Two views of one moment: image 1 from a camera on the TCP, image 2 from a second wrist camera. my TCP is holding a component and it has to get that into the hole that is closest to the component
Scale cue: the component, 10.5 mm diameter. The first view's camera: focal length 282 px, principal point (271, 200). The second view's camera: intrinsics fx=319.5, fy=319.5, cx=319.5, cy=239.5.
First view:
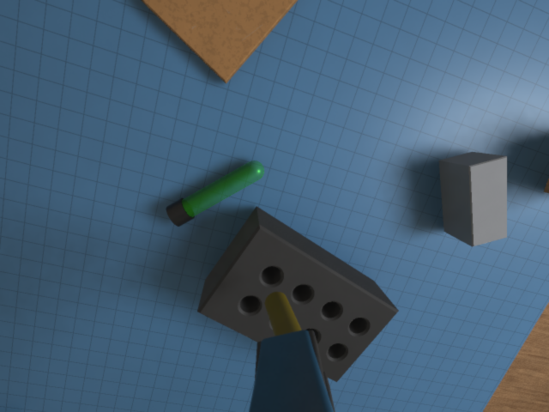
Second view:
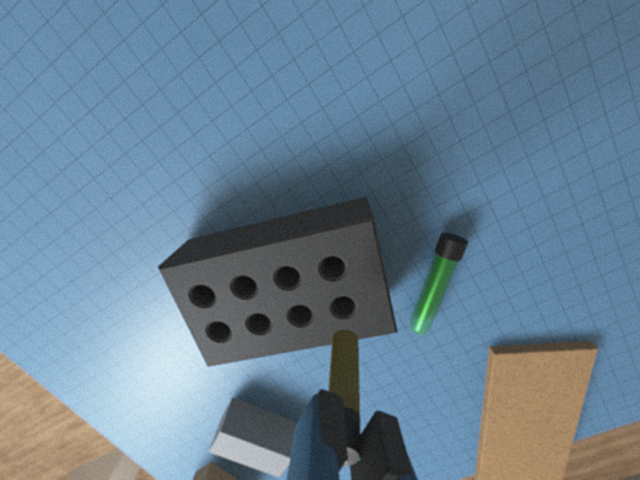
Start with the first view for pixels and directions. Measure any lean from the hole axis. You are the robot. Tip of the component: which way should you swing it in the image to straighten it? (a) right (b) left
a

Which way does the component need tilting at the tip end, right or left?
Right
